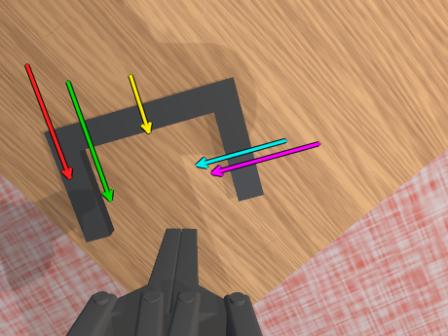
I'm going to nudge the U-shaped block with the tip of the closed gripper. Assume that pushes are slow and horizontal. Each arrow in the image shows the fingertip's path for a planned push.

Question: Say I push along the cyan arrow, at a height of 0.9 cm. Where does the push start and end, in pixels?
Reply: From (285, 140) to (197, 164)

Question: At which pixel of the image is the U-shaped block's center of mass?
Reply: (152, 146)

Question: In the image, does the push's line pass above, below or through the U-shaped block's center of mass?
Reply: Below it

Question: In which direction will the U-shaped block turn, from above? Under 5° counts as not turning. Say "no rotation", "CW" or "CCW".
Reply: CW
